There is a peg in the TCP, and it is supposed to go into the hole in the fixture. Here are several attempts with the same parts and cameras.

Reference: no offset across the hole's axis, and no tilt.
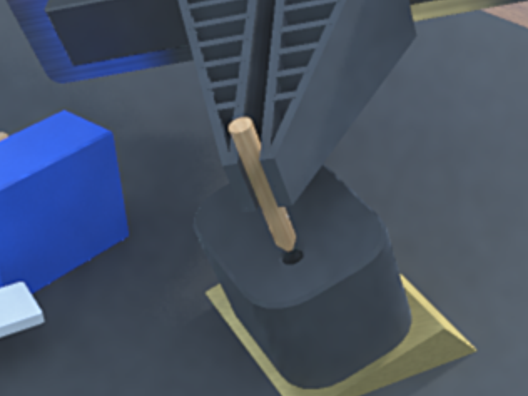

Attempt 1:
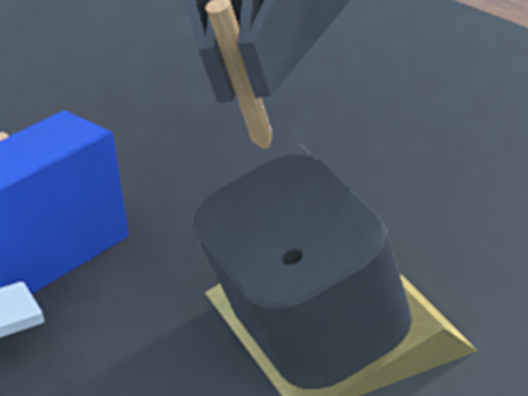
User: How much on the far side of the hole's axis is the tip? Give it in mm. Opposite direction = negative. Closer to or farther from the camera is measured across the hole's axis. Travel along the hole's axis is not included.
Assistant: 8.9
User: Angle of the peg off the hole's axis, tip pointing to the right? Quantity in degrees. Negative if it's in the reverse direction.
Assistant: -2
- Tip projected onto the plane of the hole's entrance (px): (296, 227)
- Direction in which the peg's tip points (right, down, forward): [0.20, 0.62, 0.76]
